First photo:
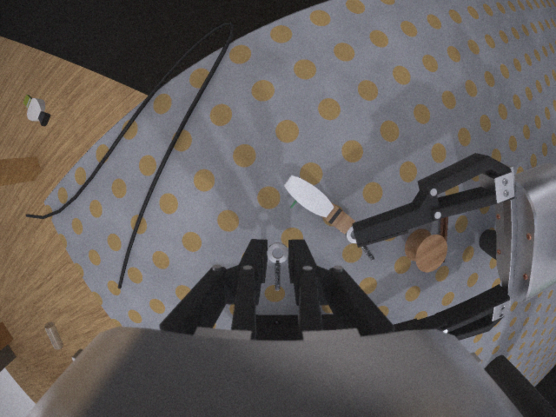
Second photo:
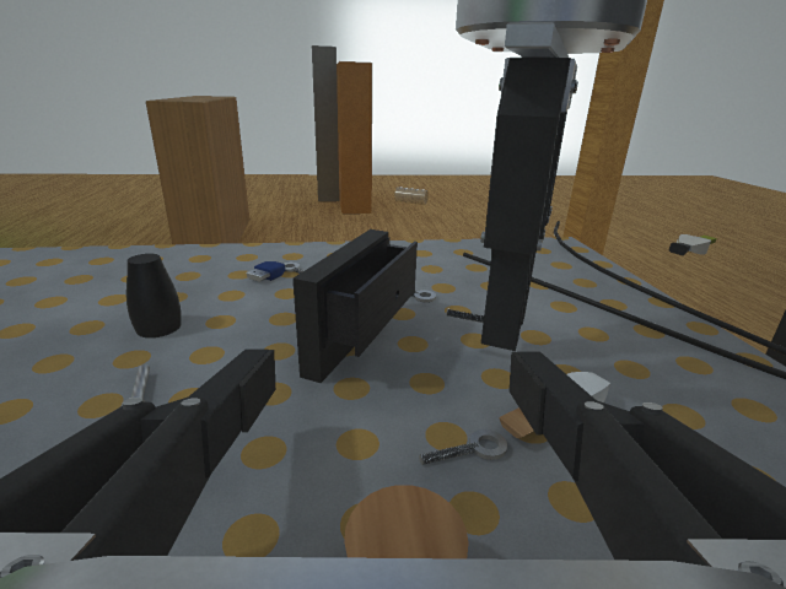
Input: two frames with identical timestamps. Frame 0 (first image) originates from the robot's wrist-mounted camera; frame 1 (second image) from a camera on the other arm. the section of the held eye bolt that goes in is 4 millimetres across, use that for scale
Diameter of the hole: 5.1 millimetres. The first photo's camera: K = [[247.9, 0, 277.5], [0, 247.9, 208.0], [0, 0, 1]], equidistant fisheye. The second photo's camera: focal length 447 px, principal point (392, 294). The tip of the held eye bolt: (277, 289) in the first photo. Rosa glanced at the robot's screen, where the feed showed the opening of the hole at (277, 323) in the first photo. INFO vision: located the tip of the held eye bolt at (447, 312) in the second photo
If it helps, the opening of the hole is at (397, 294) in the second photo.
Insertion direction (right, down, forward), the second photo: [-0.93, -0.18, 0.32]
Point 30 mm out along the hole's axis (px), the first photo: (277, 289)
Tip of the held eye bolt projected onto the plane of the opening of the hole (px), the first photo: (277, 319)
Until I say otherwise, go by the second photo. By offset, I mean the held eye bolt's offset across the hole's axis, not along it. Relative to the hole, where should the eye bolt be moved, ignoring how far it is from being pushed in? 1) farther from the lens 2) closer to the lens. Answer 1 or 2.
2
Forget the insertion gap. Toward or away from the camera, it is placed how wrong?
Too far away from the camera
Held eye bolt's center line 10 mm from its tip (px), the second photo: (466, 316)
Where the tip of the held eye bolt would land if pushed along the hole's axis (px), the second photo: (397, 302)
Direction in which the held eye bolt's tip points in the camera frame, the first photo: [-0.01, 0.98, 0.19]
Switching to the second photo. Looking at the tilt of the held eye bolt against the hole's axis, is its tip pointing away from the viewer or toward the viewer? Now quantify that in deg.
0°
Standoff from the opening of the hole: 27.8 mm
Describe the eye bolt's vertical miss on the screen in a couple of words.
Too far down
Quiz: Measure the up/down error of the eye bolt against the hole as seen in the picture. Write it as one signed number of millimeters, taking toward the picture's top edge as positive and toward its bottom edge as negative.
-4.1 mm
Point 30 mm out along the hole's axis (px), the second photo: (452, 305)
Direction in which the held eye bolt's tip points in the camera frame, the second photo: [-0.93, -0.18, 0.32]
